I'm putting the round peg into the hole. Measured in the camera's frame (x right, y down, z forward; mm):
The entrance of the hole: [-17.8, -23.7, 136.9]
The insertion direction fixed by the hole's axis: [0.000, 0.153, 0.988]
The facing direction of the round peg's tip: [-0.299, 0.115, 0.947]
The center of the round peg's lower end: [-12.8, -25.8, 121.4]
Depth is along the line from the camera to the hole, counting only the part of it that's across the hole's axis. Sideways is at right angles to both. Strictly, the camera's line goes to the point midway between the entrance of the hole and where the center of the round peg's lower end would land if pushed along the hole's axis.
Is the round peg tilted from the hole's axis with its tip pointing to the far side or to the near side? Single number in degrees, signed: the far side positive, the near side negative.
7.6
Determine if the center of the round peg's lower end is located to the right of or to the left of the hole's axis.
right
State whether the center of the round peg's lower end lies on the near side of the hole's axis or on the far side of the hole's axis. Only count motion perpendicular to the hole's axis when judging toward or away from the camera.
near side
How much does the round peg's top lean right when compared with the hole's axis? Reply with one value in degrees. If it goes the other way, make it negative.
15.8
